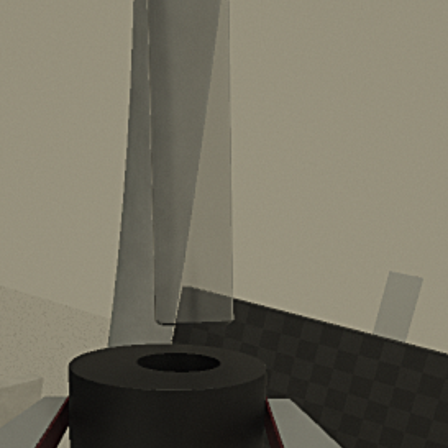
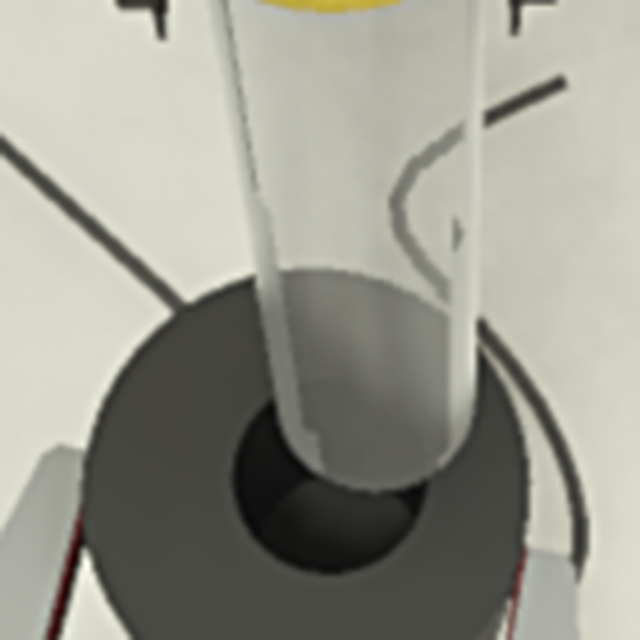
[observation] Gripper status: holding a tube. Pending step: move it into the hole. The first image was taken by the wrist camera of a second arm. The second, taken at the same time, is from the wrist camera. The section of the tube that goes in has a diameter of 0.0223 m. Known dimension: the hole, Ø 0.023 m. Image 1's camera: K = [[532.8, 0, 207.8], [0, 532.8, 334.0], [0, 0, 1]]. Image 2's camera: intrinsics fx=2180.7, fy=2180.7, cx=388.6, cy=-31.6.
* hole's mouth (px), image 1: x=178, y=361
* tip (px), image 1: x=194, y=323
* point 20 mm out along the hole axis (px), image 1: x=180, y=288
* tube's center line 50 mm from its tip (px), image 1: x=190, y=143
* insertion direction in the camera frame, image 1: [-0.03, 0.98, 0.18]
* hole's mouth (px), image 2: x=330, y=475
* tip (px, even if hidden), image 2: x=376, y=398
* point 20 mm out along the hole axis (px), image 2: x=325, y=432
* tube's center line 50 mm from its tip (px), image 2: x=361, y=200
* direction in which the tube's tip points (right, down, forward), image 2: [0.02, 0.54, 0.84]
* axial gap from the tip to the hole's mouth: 9.4 mm
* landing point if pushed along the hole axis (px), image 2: x=377, y=419
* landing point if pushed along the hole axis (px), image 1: x=193, y=356

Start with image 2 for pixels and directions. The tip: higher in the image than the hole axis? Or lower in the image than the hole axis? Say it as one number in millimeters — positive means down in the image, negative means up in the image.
-6.6

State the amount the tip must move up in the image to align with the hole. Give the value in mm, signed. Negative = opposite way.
-6.6

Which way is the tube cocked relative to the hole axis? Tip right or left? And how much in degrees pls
right, 1.2°

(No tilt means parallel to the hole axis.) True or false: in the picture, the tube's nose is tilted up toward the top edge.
False

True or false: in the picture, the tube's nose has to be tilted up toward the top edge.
True

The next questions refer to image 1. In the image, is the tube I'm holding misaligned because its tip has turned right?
Yes

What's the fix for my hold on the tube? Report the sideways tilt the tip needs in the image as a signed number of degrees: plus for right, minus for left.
-2.5°

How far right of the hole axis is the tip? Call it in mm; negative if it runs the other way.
4.0
